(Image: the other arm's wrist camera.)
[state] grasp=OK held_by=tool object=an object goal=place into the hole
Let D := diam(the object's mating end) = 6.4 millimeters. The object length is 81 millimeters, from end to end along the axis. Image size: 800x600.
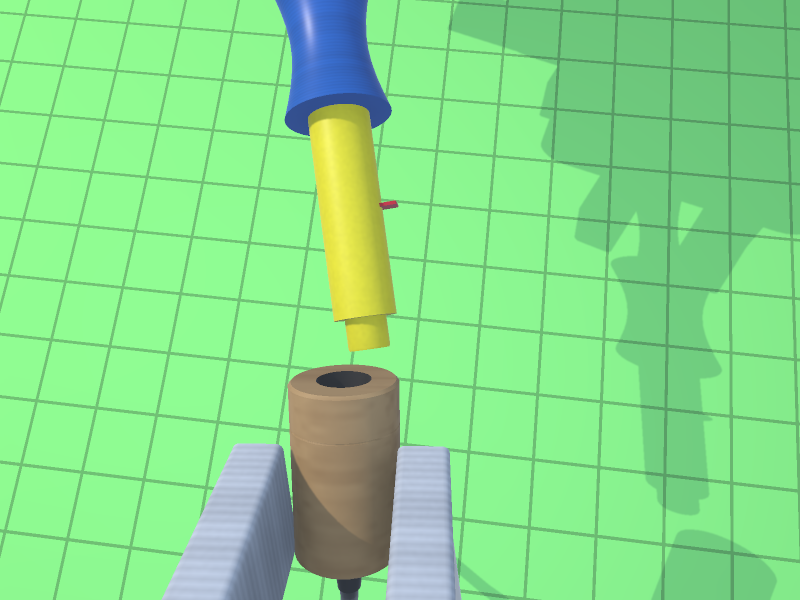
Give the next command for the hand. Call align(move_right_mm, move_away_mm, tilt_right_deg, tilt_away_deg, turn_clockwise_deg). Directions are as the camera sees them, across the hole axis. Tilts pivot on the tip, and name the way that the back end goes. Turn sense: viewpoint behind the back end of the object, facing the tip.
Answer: align(-3.7, -11.8, 6, -14, 0)
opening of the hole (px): [343, 379]
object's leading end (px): [369, 349]
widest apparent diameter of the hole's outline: 56 px
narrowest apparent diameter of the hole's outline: 17 px
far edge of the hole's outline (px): [344, 371]
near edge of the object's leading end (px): [369, 349]
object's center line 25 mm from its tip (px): [348, 188]
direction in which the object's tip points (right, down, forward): [0.14, 0.99, -0.06]
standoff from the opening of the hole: 0.9 mm
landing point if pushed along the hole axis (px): [369, 354]
